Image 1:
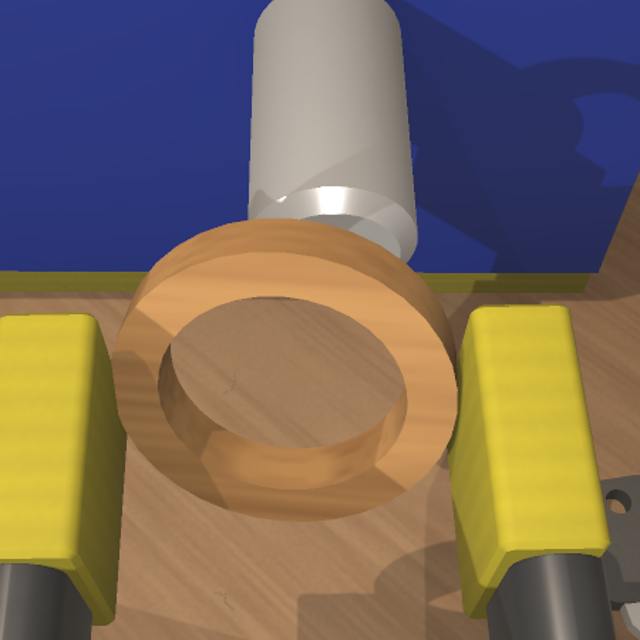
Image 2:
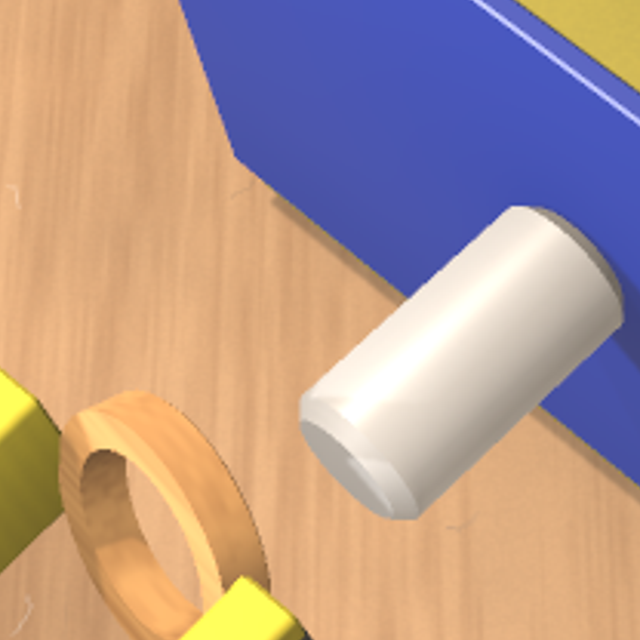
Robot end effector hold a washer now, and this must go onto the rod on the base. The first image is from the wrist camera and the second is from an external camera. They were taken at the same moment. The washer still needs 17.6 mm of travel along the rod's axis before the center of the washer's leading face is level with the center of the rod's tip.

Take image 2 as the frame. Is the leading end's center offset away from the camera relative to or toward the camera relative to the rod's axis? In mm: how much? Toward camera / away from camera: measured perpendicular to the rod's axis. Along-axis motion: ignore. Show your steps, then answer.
Image 2: leading end at [186, 523], rod at [346, 469]
Image 1: leading end at [288, 359], rod at [332, 256]
Let g be the gap along the axis, d the offset away from image 2's camera, and s the offset downward in image 2
s ≈ -7.6 mm
In image 2 it looks 16.3 mm out along the axis: 0.98 g + 0.22 d = 16.3
In image 1 it looks -4.5 mm across the axis (right is positive): -0.5 d + 0.86 s = -4.5
Solving: g = 17.5 mm, d = -4.1 mm
So: 4.1 mm toward

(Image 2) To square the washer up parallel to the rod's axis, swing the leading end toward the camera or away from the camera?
toward

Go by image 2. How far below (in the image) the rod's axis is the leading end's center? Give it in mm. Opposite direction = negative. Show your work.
Leading end at [186, 523], rod at [346, 469]
Gap along the axis ≈ 17.6 mm
Pushed straight on, it lands at [305, 414]
Its miss has a component of 67.9 px up in the image
Scale that way ≈ 8.98 px/mm
Offset = 67.9 / 8.98 = 7.6 mm
So: -7.6
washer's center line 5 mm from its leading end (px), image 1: [282, 393]
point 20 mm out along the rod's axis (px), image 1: [336, 417]
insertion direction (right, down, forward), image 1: [0.01, -0.82, 0.58]
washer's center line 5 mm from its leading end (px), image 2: [146, 543]
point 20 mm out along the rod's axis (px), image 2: [212, 593]
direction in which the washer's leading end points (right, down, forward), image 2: [0.70, -0.34, 0.63]
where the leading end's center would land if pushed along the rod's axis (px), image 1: [288, 215]
